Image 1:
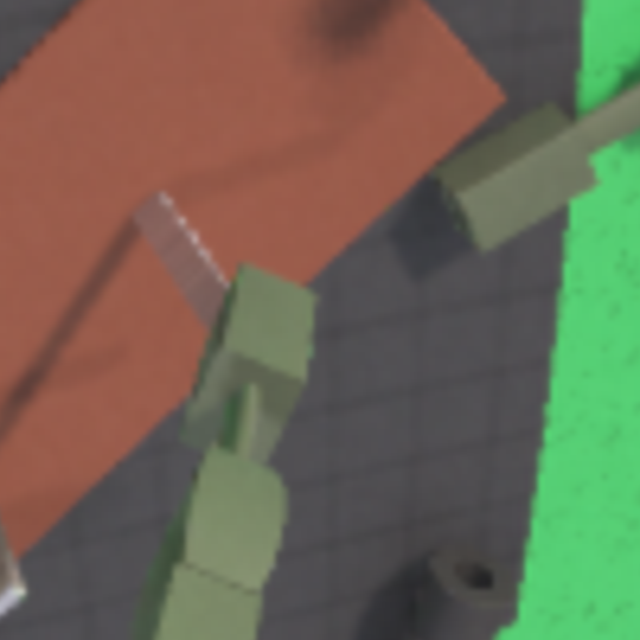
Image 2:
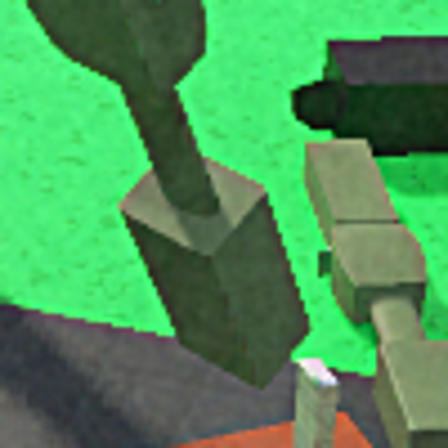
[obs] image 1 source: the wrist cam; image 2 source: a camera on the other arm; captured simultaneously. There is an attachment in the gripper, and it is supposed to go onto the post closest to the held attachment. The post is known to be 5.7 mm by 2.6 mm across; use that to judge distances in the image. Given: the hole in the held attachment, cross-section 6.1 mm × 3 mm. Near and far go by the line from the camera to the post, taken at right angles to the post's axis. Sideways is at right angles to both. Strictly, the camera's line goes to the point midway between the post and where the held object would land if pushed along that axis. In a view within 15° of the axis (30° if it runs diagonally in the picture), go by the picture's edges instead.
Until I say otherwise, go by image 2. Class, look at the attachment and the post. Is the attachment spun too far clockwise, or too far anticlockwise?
anticlockwise

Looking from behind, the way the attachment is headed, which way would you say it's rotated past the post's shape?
Counterclockwise.

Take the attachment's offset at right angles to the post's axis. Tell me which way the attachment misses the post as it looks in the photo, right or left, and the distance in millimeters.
Left, 8.7 millimeters

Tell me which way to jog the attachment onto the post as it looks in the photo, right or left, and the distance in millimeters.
Right, 8.7 millimeters

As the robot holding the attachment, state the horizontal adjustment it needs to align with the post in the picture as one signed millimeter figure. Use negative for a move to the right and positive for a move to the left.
-8.7 mm

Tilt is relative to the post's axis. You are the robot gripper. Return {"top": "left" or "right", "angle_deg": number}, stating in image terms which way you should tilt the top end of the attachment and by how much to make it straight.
{"top": "right", "angle_deg": 15}

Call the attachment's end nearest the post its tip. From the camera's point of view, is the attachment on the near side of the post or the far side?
The far side.

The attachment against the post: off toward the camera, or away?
away

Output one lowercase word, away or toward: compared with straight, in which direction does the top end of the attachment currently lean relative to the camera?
toward

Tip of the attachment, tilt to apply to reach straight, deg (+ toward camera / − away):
23°
